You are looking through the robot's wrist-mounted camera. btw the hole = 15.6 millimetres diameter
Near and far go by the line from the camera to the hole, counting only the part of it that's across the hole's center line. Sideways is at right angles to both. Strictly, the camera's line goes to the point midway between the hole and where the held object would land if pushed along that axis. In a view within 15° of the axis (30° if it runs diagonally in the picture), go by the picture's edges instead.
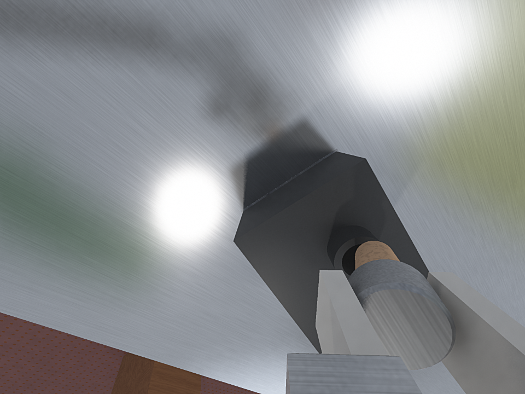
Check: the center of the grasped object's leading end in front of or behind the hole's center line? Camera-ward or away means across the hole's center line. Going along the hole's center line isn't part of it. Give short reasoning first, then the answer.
Tip at [374, 258], hole at [361, 261]
Gap along the axis ≈ 5.8 mm
Pushed straight in, it lands at [368, 250]
Its miss has a component of 5.1 px toward the viewer
Scale that way ≈ 2.21 px/mm
Offset = 5.1 / 2.21 = 2.3 mm
So: In front
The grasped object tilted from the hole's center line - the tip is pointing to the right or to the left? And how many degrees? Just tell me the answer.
10° right
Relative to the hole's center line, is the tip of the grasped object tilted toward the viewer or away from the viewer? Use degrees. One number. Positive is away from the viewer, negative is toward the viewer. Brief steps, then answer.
Tip at [374, 258]
30 mm back along its center line: [390, 305]
If it were straight, that would be at [426, 318]
The difference has a component of 24.5 px toward the viewer
At about 3.27 px/mm, that's 24.5 / 3.27 = 7.5 mm
Its back end leans asin(7.5 / 30) = 14° that way, so its tip points away from the viewer
So: 14
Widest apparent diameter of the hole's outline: 39 px
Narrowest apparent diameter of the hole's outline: 33 px
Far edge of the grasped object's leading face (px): [385, 272]
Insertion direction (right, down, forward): [0.03, -0.27, 0.96]
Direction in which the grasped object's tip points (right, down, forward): [0.32, -0.17, 0.93]
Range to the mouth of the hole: 10.6 cm
